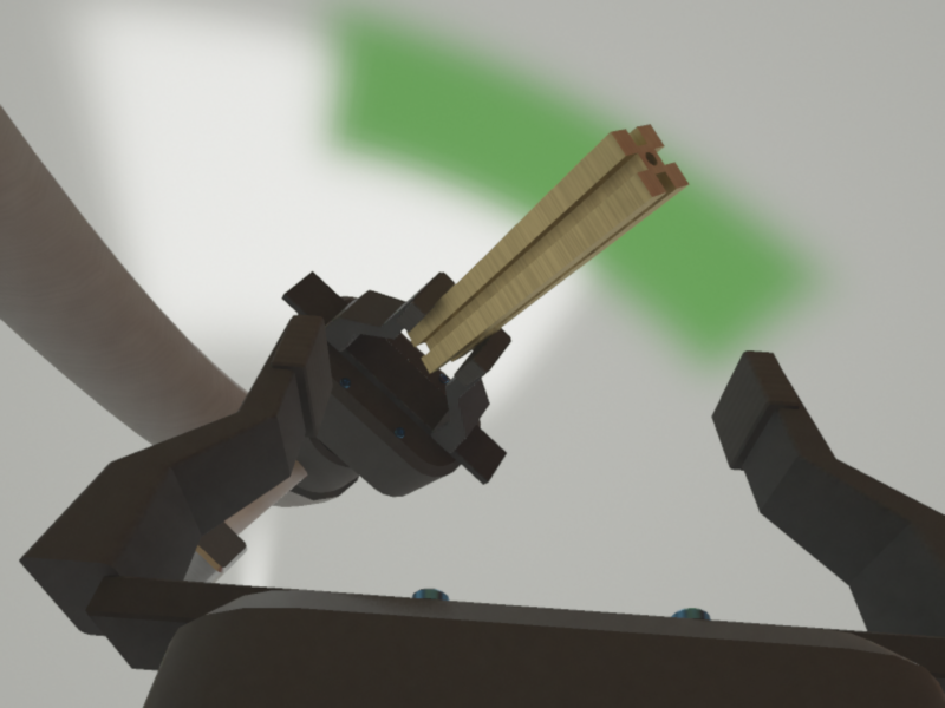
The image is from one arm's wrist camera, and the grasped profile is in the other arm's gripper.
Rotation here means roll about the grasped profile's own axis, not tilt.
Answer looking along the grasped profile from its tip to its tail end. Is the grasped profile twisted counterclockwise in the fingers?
no
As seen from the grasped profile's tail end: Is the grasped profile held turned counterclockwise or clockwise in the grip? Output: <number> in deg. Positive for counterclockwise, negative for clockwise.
20
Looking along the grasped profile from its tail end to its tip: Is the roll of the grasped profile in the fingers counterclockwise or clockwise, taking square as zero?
counterclockwise
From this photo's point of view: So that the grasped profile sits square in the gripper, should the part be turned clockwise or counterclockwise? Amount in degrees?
20° counterclockwise
